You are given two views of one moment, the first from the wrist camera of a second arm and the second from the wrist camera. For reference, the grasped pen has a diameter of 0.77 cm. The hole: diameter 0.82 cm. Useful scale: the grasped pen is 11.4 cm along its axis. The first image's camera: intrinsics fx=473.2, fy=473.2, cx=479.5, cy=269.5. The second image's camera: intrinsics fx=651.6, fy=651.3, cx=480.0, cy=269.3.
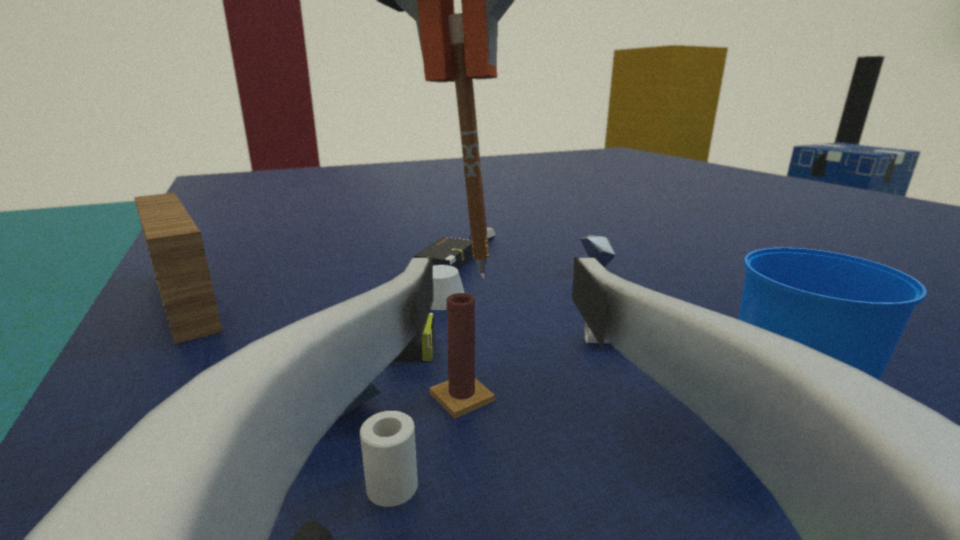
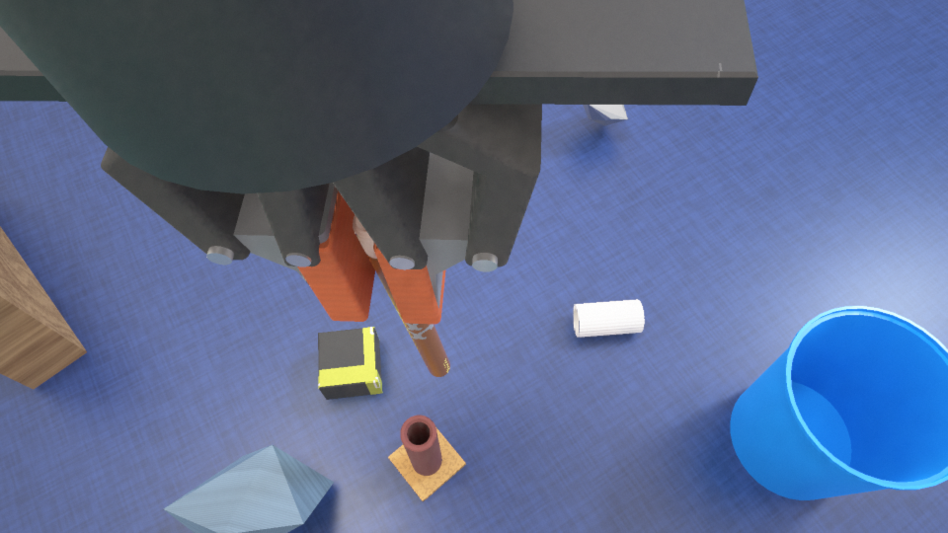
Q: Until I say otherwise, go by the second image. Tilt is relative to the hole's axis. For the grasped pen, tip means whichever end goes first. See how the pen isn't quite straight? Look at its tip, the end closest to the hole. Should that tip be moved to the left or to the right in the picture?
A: Left
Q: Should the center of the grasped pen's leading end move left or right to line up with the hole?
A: Left
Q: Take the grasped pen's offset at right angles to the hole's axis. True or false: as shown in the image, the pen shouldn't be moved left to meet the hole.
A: False
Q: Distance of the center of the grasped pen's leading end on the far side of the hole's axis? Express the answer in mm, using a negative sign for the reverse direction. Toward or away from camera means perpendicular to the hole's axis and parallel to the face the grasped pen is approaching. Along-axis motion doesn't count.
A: 18
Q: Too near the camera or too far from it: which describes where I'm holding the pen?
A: Too far from it.
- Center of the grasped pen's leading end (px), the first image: [483, 278]
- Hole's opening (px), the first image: [460, 298]
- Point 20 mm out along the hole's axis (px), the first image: [460, 256]
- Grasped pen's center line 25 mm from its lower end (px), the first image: [478, 229]
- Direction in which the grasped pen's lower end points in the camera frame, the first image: [0.09, 0.92, 0.38]
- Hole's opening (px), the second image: [418, 432]
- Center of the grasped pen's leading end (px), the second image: [443, 375]
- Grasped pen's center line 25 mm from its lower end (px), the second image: [433, 354]
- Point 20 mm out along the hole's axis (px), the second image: [414, 418]
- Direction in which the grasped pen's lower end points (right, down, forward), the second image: [0.08, 0.42, 0.90]
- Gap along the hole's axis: 2 mm
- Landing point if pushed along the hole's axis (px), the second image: [443, 376]
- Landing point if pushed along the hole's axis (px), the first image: [483, 281]
